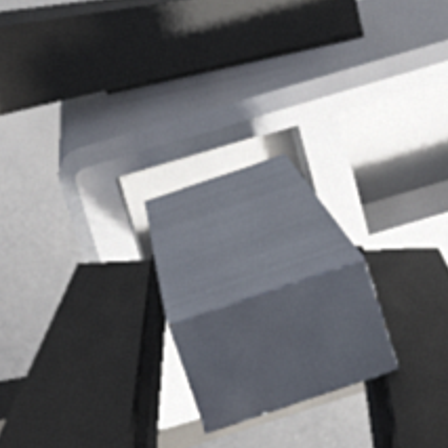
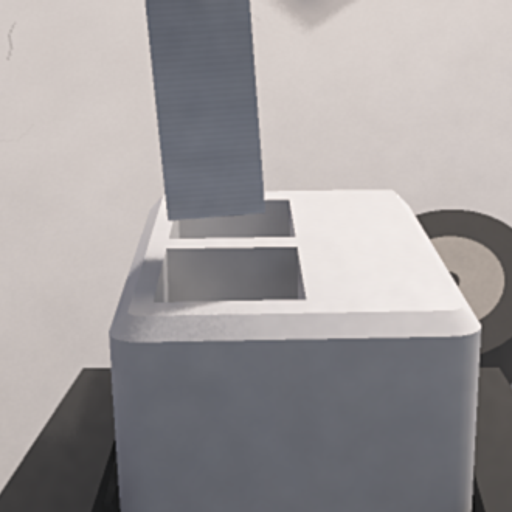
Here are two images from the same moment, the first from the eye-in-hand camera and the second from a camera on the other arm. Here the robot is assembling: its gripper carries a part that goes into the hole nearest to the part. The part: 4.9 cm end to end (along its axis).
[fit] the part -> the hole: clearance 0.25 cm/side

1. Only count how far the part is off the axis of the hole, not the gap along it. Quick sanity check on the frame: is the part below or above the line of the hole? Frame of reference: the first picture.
Above
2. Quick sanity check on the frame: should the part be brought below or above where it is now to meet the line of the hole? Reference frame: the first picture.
Below
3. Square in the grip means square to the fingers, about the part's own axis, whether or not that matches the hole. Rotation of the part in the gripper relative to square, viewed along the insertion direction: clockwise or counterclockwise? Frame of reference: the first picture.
Counterclockwise
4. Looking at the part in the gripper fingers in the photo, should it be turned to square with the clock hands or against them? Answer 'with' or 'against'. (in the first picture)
with
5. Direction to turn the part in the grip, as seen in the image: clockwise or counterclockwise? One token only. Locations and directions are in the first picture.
clockwise
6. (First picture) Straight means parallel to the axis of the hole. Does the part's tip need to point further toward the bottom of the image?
No
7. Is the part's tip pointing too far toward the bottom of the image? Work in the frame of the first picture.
Yes
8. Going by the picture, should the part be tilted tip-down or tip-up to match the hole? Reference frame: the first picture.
tip-up
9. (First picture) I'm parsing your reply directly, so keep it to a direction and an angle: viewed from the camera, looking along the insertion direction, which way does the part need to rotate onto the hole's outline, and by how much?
clockwise 2°
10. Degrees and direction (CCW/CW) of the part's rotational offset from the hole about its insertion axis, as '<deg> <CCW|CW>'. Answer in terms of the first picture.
2 CCW
